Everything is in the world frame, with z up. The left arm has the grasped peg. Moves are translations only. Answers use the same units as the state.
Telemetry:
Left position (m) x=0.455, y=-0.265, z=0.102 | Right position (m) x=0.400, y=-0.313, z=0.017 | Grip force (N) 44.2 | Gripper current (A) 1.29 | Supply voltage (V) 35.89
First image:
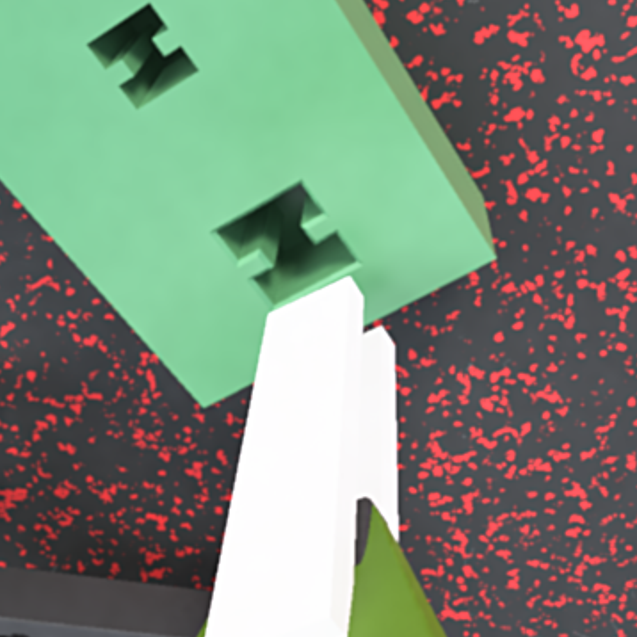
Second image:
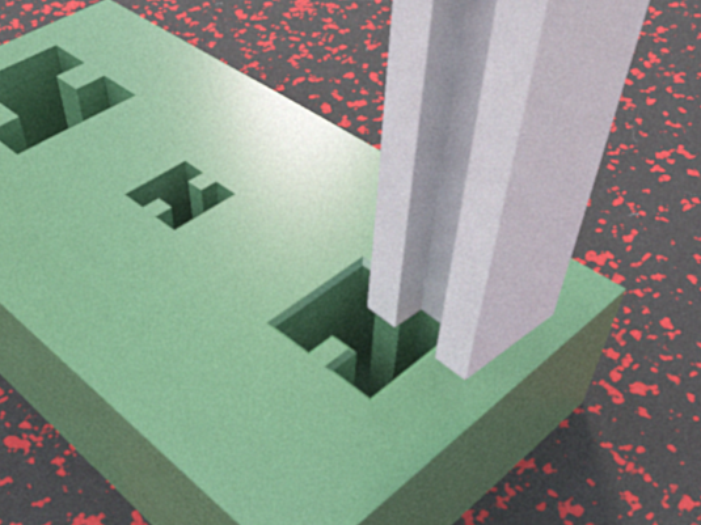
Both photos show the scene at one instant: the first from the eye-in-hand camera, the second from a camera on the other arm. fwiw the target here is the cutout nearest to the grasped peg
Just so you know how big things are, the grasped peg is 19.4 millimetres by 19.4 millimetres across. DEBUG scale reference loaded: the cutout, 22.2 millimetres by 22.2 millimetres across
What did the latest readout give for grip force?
44.2 N

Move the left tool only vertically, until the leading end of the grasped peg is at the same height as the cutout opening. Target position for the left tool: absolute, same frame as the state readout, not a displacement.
x=0.455, y=-0.265, z=0.089

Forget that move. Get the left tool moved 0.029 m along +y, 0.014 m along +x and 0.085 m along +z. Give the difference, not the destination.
x=0.014, y=0.029, z=0.085
